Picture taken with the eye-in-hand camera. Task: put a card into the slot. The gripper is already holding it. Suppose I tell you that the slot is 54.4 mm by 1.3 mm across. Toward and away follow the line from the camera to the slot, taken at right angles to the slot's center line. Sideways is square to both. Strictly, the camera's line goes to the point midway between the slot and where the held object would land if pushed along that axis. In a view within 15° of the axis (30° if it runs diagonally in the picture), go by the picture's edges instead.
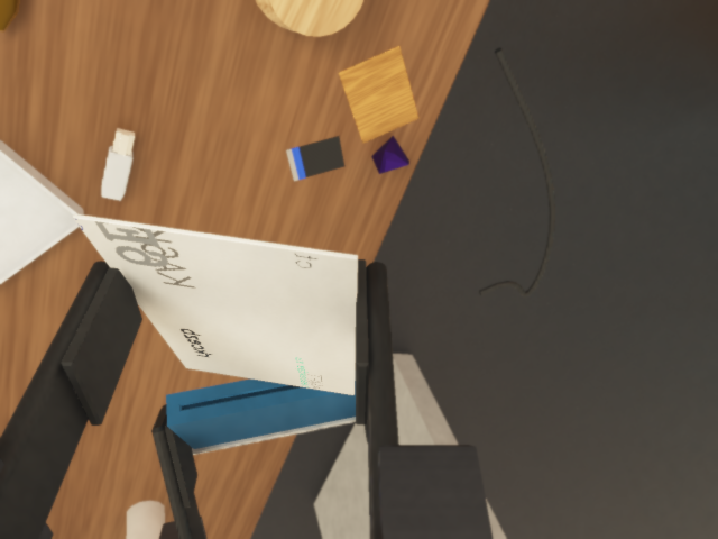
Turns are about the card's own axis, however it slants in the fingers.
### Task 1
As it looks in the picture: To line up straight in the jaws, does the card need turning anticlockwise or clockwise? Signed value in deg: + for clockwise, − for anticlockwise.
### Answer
-9
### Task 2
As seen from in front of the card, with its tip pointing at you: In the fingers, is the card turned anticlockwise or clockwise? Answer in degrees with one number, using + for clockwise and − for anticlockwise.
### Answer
-9
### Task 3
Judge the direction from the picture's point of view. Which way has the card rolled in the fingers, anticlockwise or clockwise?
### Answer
clockwise
